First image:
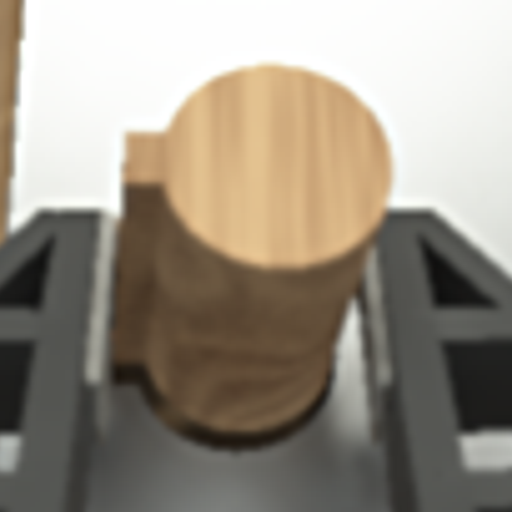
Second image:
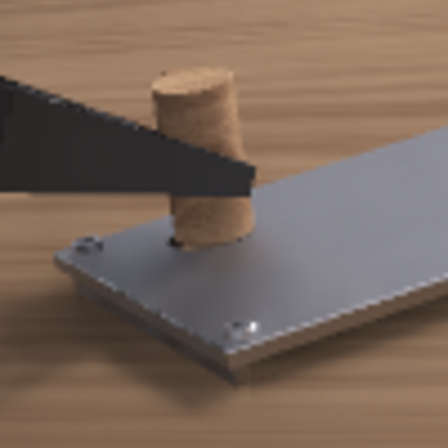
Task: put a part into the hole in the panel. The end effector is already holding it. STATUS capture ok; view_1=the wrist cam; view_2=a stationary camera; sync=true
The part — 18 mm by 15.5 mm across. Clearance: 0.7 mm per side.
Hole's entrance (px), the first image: [235, 355]
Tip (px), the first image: [238, 343]
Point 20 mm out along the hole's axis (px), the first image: [245, 253]
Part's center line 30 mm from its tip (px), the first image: [277, 164]
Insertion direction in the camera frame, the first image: [-0.03, 0.63, 0.77]
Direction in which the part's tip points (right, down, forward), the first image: [-0.07, 0.65, 0.75]
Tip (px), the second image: [214, 230]
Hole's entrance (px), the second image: [210, 234]
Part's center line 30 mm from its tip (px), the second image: [191, 83]
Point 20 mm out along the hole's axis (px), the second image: [191, 136]
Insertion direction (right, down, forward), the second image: [0.17, 0.94, 0.28]
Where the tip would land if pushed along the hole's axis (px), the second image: [215, 233]
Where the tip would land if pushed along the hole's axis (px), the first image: [238, 345]

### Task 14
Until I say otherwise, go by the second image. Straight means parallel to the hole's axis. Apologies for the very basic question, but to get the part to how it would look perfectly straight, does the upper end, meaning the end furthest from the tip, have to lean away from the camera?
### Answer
Yes

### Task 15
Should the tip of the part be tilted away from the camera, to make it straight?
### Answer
No

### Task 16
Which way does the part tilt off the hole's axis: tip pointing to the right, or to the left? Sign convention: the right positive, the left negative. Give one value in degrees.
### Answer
-2.4

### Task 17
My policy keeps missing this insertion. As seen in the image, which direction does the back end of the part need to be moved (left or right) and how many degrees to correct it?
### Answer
Left, 2.4 degrees
